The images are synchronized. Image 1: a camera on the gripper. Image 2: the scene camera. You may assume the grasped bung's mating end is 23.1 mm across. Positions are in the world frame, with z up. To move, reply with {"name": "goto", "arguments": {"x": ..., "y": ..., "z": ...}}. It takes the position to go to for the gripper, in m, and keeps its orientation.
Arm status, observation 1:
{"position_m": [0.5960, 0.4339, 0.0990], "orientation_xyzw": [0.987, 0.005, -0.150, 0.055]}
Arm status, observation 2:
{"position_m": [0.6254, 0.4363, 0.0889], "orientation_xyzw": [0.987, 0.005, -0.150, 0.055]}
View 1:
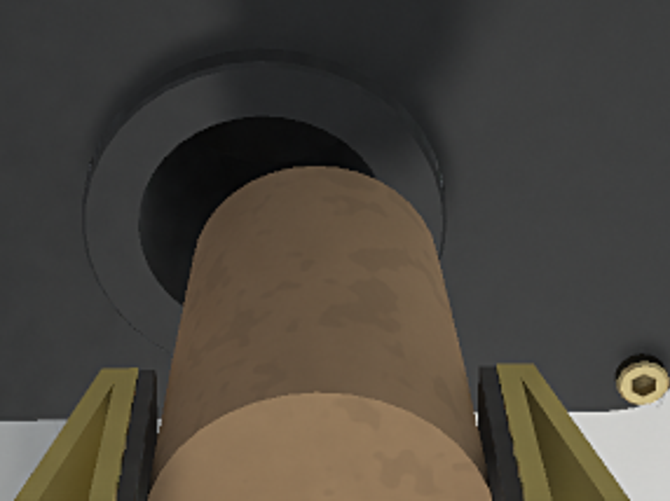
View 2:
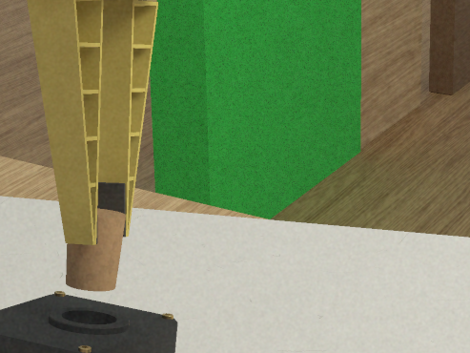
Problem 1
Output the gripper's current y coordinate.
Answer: 0.4363
